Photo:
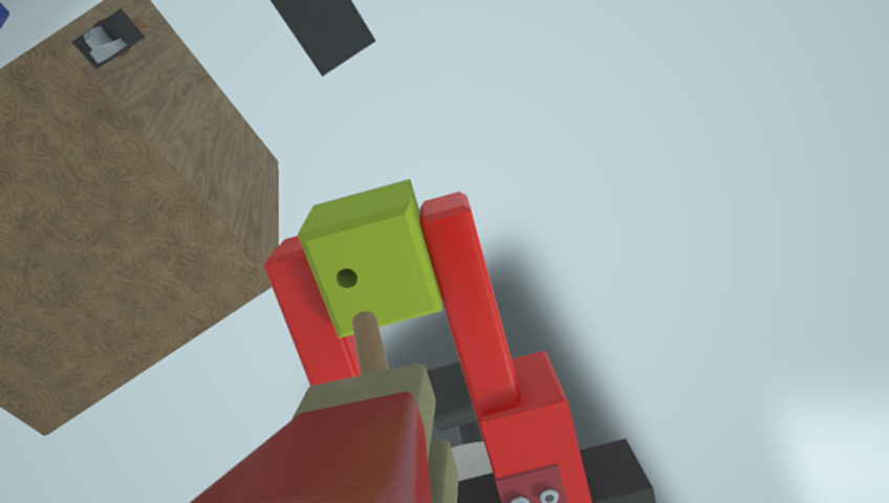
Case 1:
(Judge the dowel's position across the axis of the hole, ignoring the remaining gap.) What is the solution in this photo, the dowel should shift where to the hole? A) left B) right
A
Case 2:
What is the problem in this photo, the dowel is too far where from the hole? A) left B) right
B
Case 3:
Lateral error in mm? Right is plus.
5 mm
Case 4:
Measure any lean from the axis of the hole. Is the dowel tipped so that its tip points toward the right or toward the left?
Its tip points toward the left.
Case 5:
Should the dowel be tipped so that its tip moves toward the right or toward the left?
Its tip should move toward the right.
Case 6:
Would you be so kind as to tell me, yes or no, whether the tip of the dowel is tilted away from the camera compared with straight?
No
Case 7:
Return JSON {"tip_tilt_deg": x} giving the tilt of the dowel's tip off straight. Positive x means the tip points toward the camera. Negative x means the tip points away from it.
{"tip_tilt_deg": 2.2}
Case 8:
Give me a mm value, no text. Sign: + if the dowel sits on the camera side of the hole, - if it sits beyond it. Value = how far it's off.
4
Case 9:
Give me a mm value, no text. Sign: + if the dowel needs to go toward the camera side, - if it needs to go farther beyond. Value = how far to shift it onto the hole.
-4
